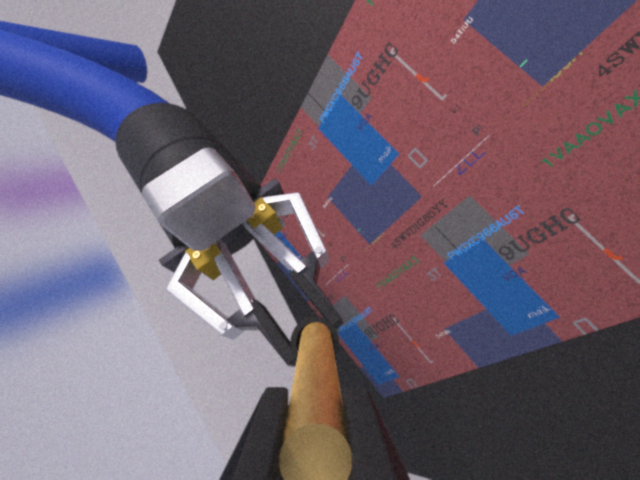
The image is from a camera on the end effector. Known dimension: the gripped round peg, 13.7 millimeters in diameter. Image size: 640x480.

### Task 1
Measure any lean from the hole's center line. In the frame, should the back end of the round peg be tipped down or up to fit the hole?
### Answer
up
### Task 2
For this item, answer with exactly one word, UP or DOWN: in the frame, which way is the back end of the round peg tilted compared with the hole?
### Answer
DOWN
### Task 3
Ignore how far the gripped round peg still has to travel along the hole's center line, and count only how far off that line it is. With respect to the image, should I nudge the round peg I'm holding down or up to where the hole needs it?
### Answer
down
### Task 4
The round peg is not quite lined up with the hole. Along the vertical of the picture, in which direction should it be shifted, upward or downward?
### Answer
Downward
